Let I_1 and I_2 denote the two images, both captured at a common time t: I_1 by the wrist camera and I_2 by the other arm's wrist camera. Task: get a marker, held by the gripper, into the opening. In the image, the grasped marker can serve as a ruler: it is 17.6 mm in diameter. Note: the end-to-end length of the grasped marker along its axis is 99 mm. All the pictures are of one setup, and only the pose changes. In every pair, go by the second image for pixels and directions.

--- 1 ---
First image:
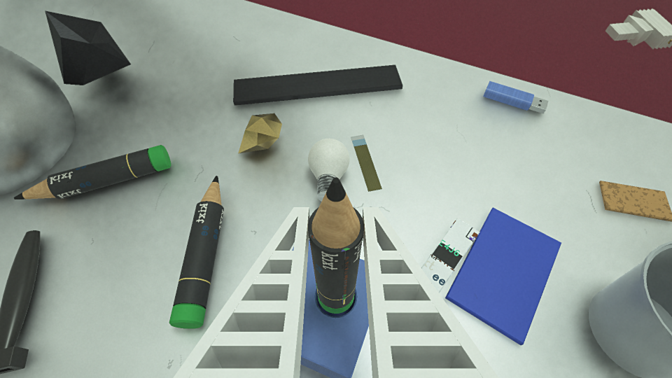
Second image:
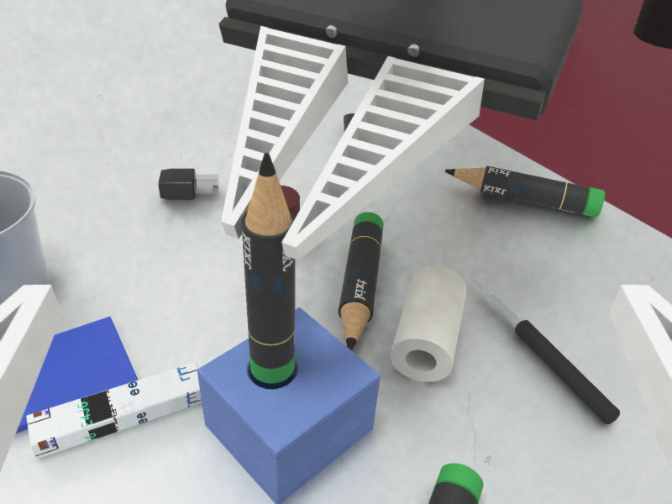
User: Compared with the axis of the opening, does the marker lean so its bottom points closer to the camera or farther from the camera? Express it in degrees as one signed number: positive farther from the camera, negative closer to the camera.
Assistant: 0
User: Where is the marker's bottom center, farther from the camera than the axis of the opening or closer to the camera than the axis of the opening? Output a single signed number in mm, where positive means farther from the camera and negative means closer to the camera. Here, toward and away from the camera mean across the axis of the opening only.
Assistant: 0.0
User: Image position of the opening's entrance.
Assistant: [272, 368]
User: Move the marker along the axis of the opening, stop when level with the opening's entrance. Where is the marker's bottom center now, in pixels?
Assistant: [272, 368]

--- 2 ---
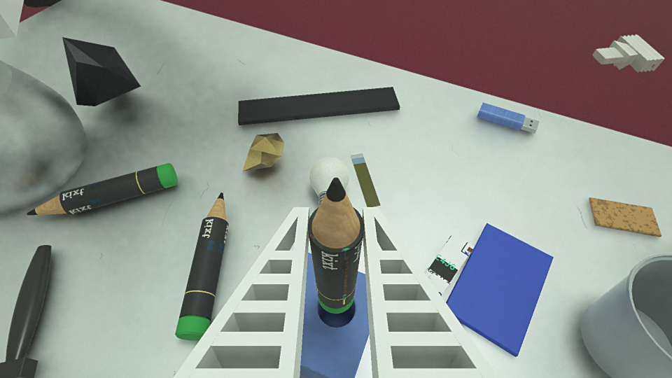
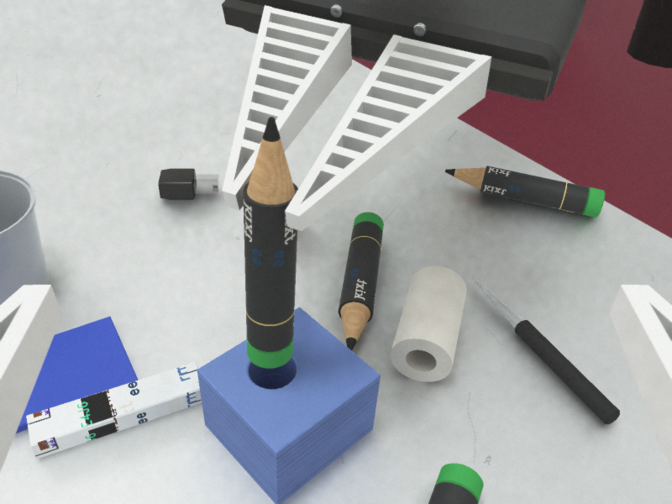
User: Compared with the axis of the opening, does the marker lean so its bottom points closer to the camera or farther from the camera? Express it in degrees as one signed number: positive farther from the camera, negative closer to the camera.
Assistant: -2
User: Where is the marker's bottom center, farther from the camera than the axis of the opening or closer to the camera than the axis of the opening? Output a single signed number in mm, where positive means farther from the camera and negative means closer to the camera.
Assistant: -1.9
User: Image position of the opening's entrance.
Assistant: [272, 368]
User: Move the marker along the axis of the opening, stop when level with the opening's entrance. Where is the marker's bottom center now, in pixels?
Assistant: [270, 372]

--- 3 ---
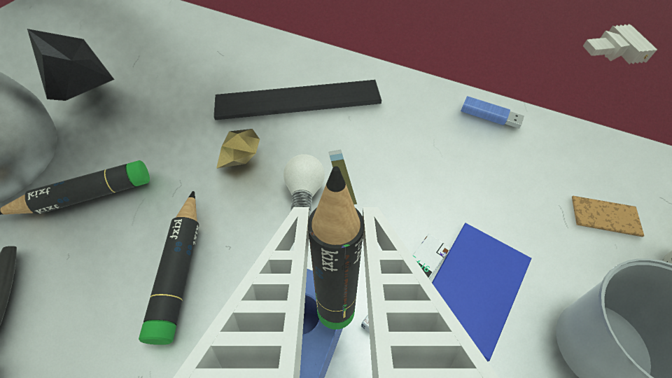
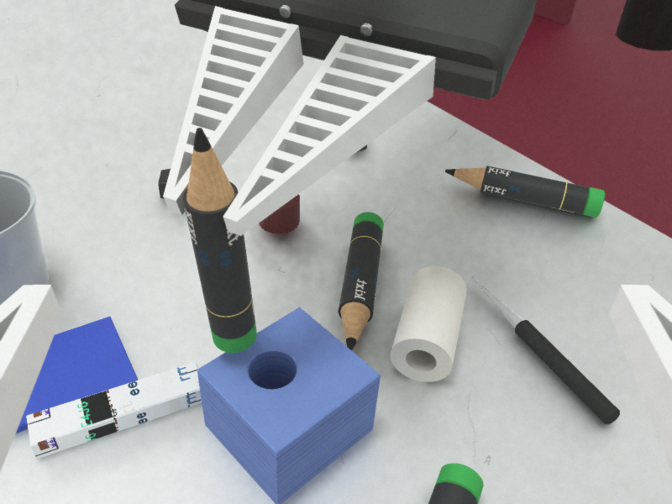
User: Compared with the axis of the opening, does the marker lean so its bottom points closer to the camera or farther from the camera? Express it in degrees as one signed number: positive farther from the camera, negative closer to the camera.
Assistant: 5
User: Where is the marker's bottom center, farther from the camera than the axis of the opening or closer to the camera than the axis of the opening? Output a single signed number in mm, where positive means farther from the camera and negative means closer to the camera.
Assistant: 10.5
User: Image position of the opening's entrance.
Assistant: [272, 368]
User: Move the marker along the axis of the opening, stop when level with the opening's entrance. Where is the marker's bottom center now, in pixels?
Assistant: [236, 351]

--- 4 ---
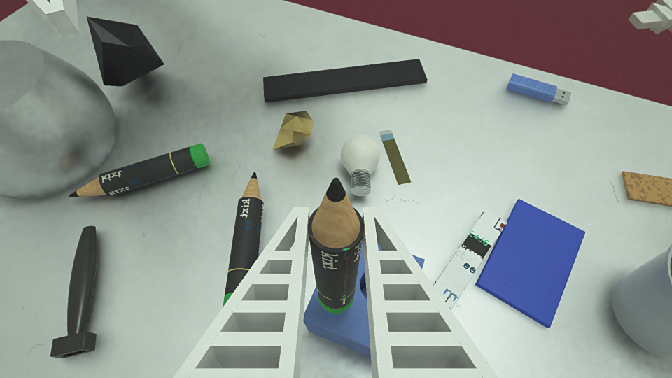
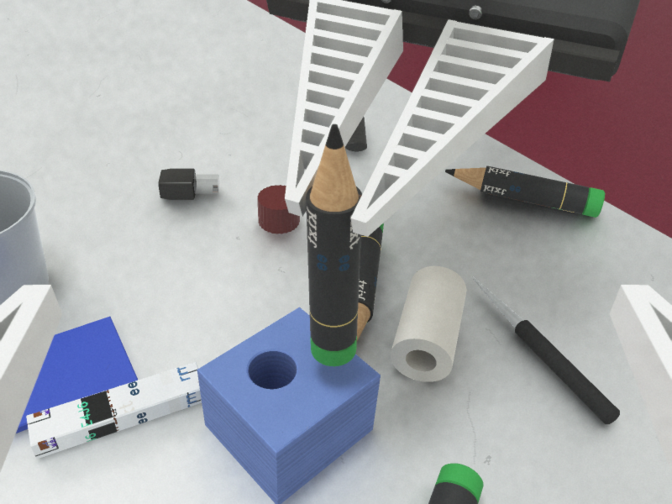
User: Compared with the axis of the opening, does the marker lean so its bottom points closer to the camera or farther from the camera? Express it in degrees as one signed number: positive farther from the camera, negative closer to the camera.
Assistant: 1
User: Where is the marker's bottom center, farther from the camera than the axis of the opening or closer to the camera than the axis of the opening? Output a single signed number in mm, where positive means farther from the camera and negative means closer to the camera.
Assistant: -1.7
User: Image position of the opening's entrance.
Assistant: [272, 368]
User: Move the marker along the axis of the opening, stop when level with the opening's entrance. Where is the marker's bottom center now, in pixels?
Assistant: [332, 372]

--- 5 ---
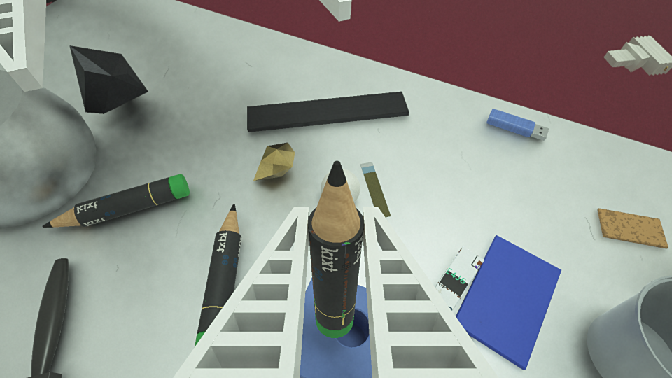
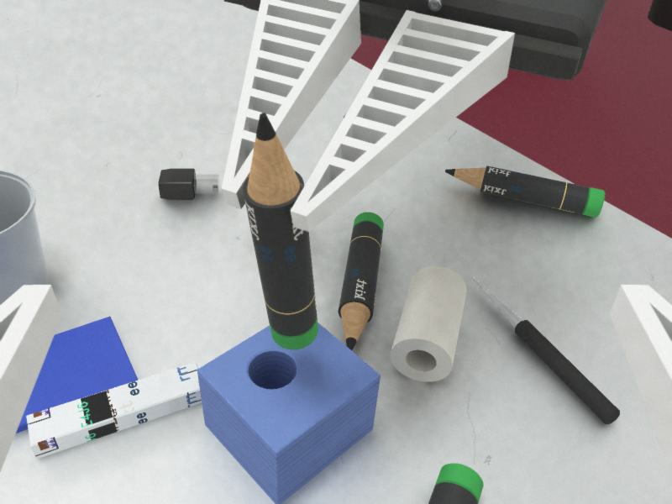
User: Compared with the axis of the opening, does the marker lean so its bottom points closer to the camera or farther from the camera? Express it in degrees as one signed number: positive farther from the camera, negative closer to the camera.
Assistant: 8
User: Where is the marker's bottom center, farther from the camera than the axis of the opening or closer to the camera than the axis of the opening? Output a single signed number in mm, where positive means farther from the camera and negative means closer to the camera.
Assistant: -2.7
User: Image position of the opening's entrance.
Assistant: [272, 368]
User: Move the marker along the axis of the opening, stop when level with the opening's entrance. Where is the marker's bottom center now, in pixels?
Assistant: [294, 373]
